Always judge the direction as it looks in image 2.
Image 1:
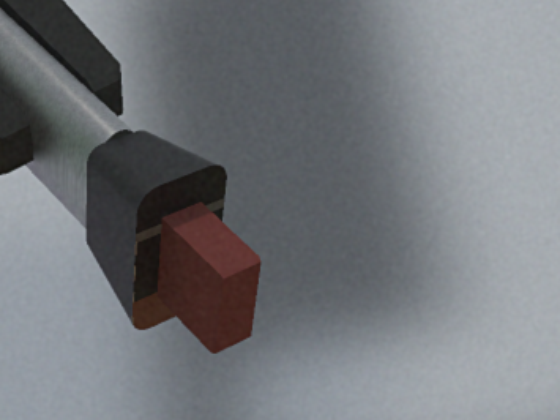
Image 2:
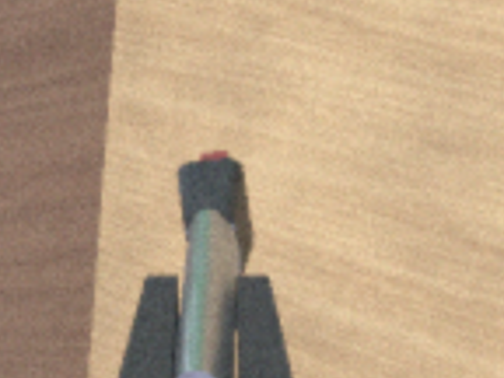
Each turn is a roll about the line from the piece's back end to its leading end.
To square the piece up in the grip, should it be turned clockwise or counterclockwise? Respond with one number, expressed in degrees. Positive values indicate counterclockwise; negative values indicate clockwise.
-8
